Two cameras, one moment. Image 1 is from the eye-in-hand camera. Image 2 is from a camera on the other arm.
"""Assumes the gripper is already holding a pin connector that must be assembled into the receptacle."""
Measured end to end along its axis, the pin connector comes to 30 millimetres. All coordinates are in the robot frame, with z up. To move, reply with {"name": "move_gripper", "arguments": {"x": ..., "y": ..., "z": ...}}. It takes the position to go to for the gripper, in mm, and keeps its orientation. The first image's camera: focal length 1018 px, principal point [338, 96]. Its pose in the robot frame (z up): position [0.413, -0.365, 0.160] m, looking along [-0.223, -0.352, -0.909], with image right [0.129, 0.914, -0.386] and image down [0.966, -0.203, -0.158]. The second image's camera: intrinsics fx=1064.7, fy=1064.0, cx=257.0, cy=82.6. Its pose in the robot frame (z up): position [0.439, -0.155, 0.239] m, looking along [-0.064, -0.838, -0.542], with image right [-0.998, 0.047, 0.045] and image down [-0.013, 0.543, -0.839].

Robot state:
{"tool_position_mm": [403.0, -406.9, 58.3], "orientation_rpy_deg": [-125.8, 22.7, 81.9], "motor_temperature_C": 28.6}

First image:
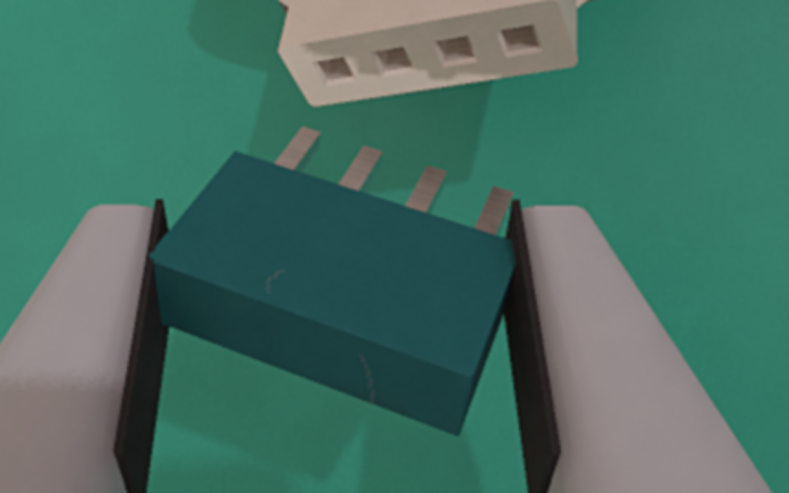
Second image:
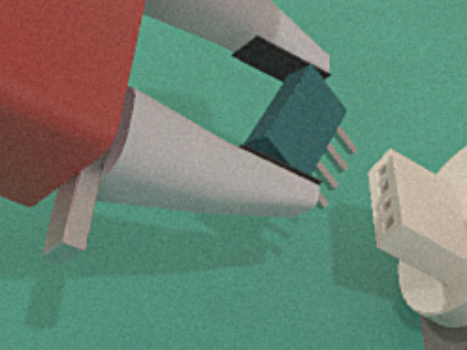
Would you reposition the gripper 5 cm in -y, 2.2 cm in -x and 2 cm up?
{"name": "move_gripper", "arguments": {"x": 381.0, "y": -456.9, "z": 78.3}}
